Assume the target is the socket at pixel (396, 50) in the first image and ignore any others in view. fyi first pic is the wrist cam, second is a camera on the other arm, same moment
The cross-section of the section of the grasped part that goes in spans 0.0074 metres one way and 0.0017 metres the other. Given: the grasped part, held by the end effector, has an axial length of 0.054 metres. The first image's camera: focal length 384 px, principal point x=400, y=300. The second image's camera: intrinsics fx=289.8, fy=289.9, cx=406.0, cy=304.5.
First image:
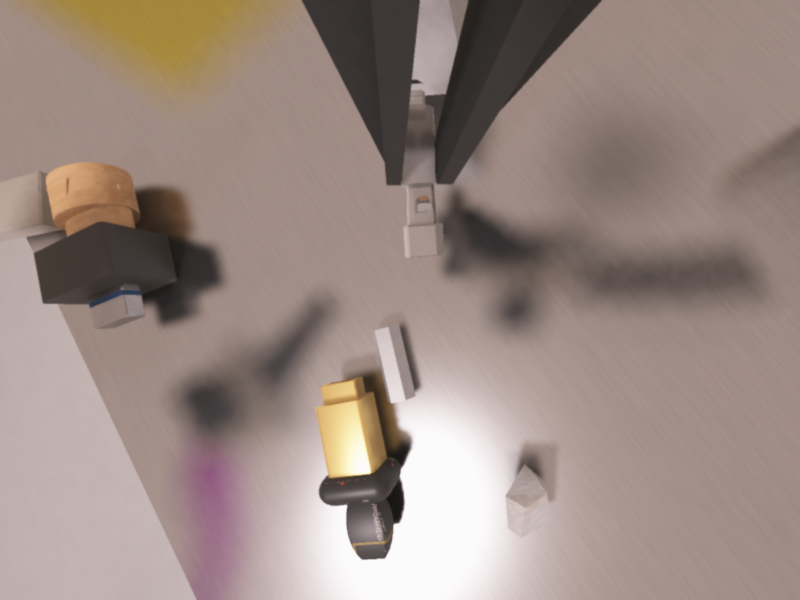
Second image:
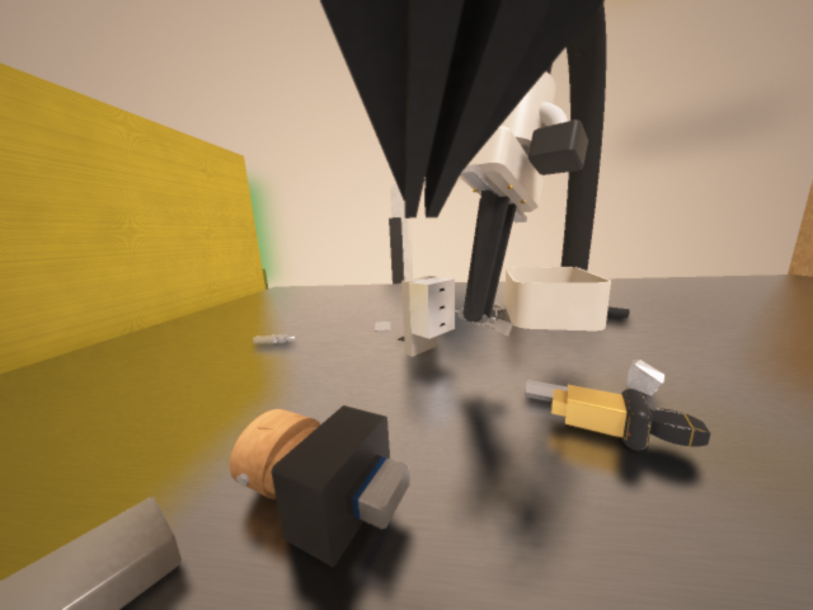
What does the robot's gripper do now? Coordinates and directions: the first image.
Swing the grasped part's rear end 9.0° to the left and 7.6° nearer to the camera, pivoting on its tip. Turn it 23.8° anticlockwise, as seen from its rear end. Move the grasped part 6.9 mm to the left and 0.7 mm nearer to the camera. Then guide it straight in.
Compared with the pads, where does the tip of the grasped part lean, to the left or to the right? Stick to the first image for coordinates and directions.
Left
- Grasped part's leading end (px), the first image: x=414, y=90
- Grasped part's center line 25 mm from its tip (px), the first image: x=418, y=169
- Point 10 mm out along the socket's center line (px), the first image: x=393, y=81
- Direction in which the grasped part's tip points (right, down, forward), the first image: [-0.07, -0.99, -0.13]
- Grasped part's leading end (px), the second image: x=455, y=310
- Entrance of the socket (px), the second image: x=442, y=307
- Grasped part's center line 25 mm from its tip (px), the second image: x=478, y=318
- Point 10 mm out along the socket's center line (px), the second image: x=450, y=308
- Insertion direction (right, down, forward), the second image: [-0.68, -0.14, 0.72]
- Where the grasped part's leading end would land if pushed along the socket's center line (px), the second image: x=446, y=308
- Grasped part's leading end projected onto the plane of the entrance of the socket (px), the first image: x=417, y=54
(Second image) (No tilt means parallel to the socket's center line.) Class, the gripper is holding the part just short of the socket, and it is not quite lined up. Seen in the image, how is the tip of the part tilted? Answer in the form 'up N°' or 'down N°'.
up 7.4°
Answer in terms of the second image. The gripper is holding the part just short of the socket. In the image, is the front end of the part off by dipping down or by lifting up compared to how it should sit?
up
